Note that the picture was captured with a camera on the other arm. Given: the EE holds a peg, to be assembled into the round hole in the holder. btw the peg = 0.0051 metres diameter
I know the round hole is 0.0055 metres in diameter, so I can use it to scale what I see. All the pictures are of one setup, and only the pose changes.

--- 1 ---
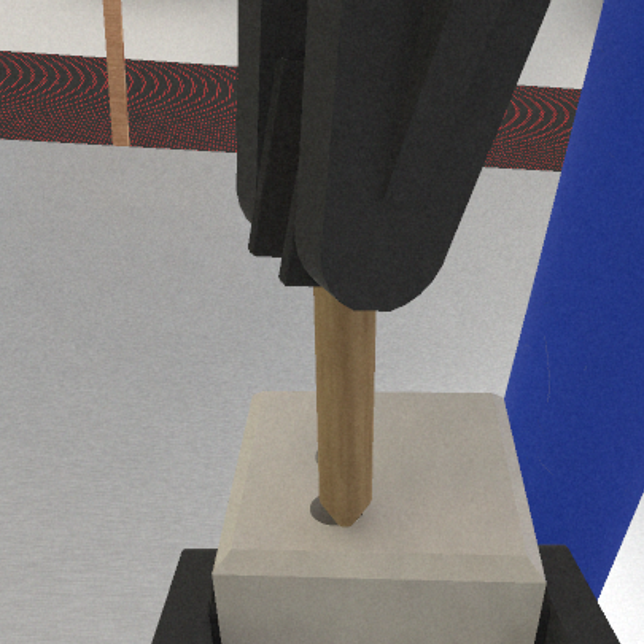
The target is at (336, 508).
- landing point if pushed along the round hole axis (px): (345, 522)
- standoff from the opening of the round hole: 0.2 mm

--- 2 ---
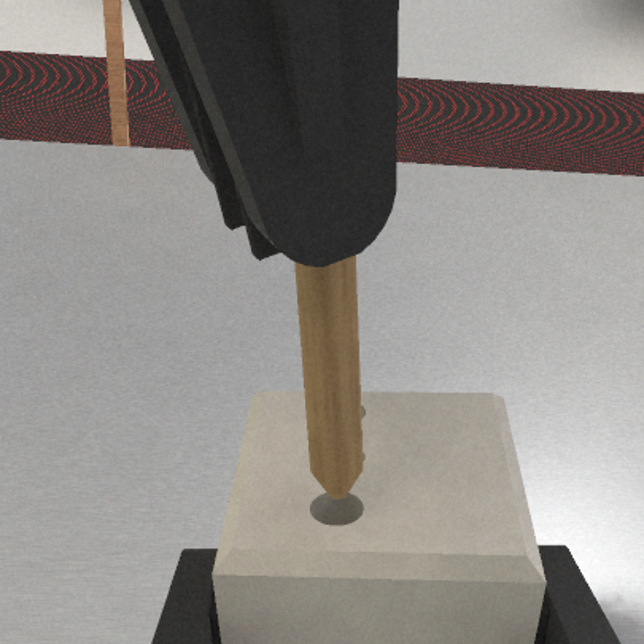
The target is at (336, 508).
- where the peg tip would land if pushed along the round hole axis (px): (338, 515)
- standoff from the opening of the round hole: 2.8 mm

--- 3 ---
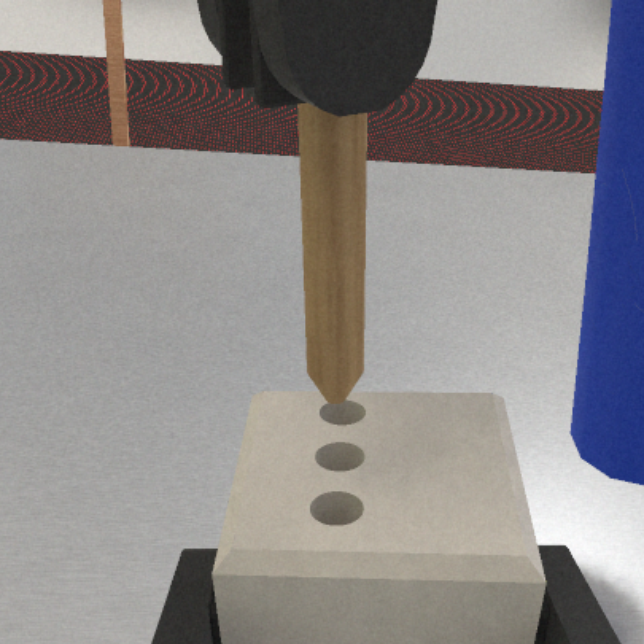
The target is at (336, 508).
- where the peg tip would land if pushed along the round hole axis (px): (336, 508)
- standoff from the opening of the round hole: 13.1 mm

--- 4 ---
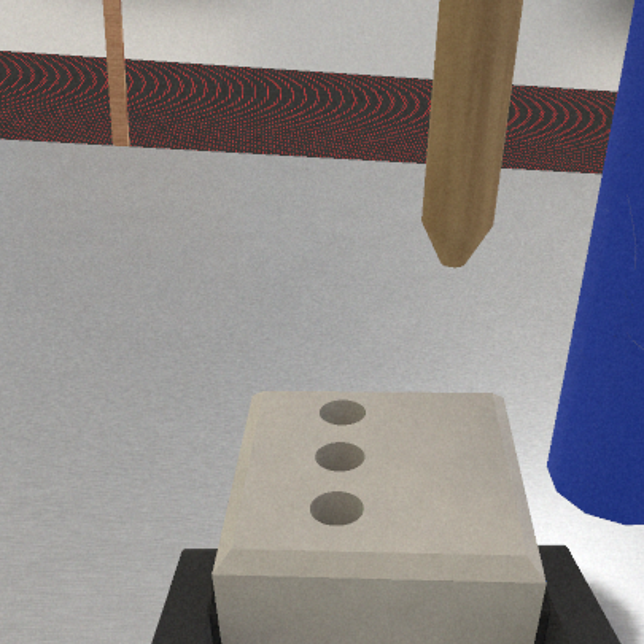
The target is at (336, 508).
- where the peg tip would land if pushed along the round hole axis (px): (429, 549)
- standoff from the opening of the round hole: 28.7 mm

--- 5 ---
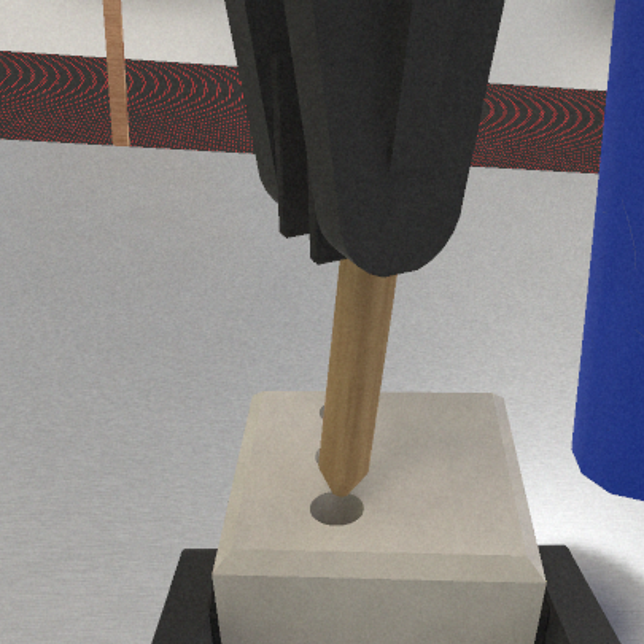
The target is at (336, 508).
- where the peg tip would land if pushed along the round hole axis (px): (340, 495)
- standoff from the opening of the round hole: 0.5 mm

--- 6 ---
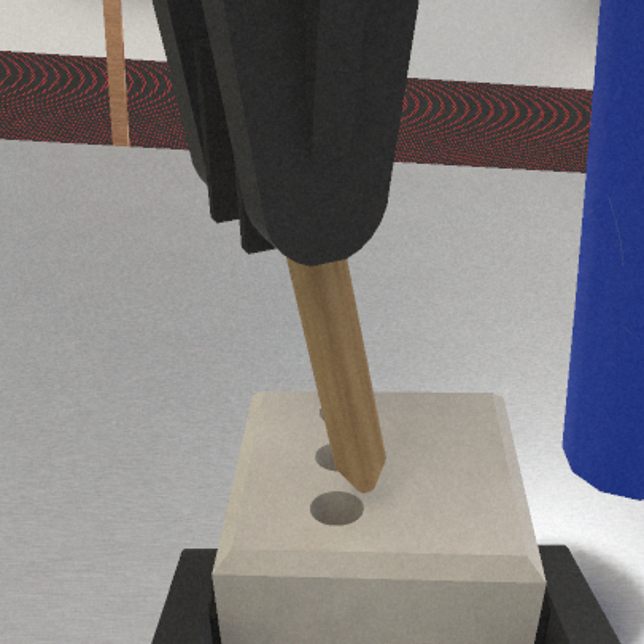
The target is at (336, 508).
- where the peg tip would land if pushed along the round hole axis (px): (365, 504)
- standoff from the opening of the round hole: 2.2 mm

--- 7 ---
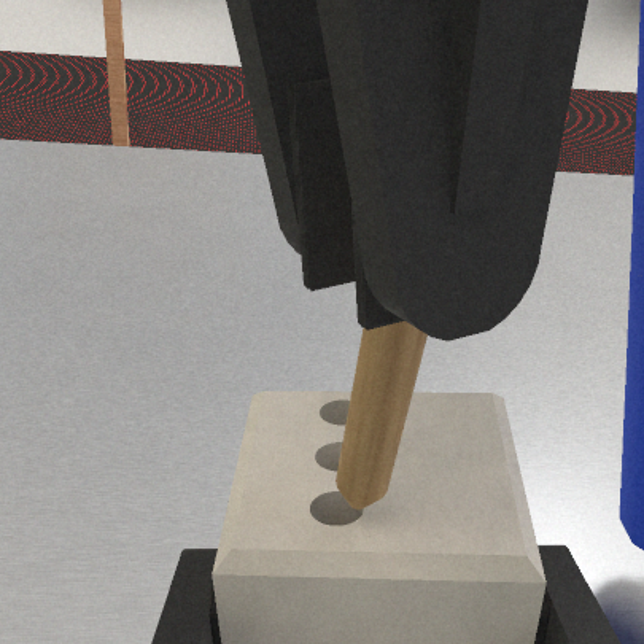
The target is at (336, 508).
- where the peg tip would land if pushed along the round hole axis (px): (357, 513)
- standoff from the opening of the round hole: 1.4 mm

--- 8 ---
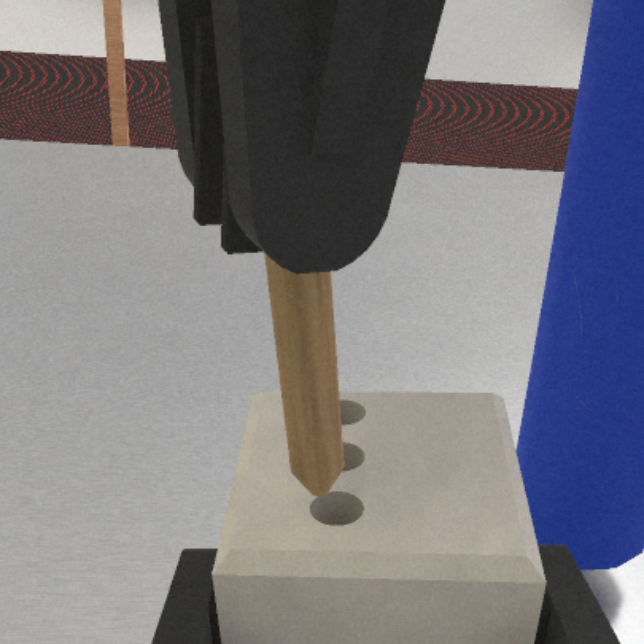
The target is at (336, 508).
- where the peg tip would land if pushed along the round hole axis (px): (320, 517)
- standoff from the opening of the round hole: 3.5 mm
